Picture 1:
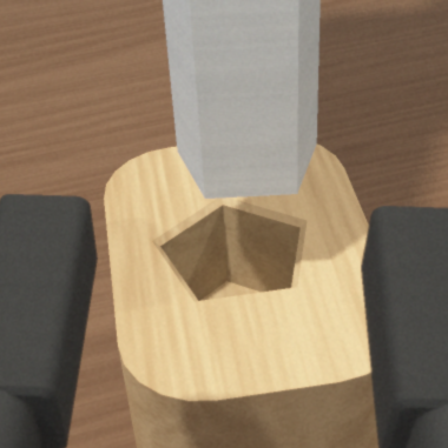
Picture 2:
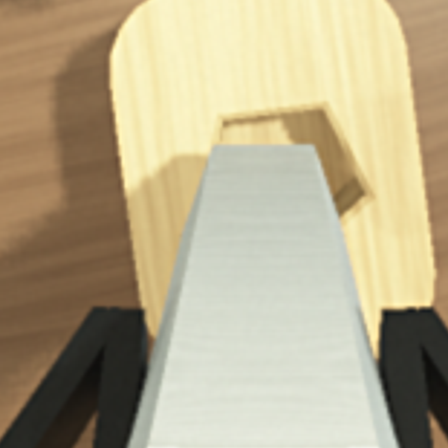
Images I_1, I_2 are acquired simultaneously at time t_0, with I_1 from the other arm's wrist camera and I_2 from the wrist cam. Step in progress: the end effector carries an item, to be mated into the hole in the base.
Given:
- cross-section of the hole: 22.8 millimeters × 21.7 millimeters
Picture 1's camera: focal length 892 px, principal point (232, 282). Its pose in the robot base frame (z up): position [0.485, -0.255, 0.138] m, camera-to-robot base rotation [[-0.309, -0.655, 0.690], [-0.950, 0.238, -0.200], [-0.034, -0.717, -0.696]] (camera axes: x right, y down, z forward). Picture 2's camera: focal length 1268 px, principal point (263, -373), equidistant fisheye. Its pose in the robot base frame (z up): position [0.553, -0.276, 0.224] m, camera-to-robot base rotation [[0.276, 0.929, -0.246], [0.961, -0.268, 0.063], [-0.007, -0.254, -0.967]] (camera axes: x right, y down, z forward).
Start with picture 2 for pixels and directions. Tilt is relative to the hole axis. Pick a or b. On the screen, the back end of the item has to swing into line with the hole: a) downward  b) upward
b
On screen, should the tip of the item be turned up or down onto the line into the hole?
down
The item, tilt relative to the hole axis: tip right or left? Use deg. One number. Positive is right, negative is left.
0
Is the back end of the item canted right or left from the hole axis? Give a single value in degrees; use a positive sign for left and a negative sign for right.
0
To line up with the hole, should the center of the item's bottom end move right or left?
Right
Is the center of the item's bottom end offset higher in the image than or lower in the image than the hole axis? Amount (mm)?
Lower, 0.8 mm
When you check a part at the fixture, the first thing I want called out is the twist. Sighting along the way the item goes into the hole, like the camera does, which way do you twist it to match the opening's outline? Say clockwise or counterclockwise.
counterclockwise
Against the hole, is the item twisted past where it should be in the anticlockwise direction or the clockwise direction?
clockwise
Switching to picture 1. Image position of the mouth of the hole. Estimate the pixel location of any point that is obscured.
(234, 247)
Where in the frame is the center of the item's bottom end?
(248, 160)
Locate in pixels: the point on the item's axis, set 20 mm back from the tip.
(243, 32)
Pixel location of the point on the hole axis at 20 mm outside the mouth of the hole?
(229, 141)
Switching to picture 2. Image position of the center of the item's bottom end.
(263, 209)
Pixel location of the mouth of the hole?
(282, 181)
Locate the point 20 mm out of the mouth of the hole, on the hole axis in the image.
(283, 209)
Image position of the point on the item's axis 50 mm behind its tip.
(263, 339)
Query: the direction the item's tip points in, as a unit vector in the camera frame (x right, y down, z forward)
[0.00, 0.21, 0.98]
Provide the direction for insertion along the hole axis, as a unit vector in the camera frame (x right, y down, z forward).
[0.01, 0.25, 0.97]
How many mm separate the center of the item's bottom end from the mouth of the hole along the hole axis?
15.9 mm
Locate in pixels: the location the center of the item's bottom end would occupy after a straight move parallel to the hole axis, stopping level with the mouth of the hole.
(263, 187)
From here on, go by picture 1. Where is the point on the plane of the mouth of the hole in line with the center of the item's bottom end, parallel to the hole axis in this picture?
(250, 242)
